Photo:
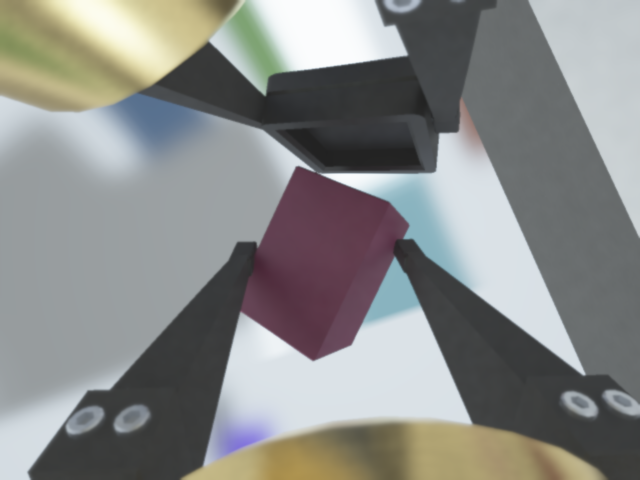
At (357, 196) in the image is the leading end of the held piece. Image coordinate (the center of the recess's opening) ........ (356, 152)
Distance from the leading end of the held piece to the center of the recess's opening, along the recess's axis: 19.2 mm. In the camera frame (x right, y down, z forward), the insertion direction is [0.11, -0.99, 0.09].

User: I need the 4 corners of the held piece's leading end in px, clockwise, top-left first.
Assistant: (299, 165), (389, 201), (408, 223), (335, 192)
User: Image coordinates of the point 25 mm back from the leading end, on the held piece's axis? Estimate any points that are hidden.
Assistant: (336, 241)
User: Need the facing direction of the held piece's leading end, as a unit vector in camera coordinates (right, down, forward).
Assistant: [0.43, -0.90, -0.05]
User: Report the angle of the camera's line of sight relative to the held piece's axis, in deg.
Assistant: 84
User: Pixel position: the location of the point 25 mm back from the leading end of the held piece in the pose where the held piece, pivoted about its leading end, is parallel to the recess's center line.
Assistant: (352, 245)
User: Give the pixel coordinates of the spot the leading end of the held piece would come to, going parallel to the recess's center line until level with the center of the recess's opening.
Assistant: (361, 159)
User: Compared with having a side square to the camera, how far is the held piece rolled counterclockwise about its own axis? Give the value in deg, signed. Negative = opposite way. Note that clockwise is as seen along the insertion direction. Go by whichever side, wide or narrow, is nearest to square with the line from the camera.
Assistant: 23
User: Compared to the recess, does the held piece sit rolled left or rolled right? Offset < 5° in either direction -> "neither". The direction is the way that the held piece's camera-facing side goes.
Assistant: neither
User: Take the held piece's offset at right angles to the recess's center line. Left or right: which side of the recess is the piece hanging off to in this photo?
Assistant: right
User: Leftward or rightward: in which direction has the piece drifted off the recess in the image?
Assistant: Rightward
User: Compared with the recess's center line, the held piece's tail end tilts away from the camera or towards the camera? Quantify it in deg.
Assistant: 6° away
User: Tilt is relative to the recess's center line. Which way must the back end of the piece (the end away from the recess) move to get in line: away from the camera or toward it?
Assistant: Toward it
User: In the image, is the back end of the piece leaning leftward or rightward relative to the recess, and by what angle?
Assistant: Leftward, 19°
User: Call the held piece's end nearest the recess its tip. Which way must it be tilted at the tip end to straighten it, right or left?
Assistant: left
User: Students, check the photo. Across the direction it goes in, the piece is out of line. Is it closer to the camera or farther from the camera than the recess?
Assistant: Farther
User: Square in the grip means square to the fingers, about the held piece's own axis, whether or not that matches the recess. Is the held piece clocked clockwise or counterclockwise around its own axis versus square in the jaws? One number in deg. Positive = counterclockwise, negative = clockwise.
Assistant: 29
